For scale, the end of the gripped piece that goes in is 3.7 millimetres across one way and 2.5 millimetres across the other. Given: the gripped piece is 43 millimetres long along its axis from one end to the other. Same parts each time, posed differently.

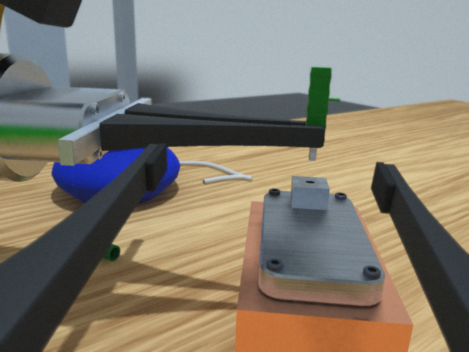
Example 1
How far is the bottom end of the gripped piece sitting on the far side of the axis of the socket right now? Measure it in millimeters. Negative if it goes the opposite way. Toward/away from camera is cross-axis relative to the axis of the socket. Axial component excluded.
0
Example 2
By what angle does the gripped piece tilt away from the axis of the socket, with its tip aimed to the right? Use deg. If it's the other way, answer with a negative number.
0
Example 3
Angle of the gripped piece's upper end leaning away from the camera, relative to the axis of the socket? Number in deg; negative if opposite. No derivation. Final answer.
0
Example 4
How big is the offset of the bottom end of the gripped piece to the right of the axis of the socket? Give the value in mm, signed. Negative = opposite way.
0

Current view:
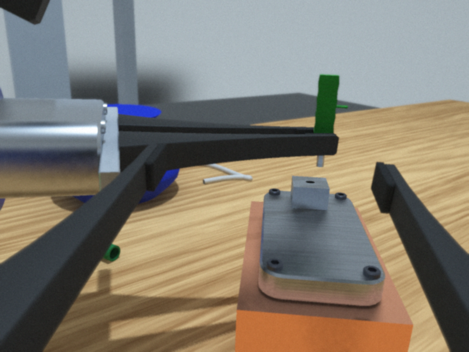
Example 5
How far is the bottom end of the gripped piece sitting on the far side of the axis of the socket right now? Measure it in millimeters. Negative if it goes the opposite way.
+1
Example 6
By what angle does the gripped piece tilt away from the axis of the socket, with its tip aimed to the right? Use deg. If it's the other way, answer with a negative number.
0
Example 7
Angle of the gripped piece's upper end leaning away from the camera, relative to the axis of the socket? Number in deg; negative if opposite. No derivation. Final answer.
0
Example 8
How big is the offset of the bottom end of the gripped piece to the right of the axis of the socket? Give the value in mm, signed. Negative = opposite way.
+4
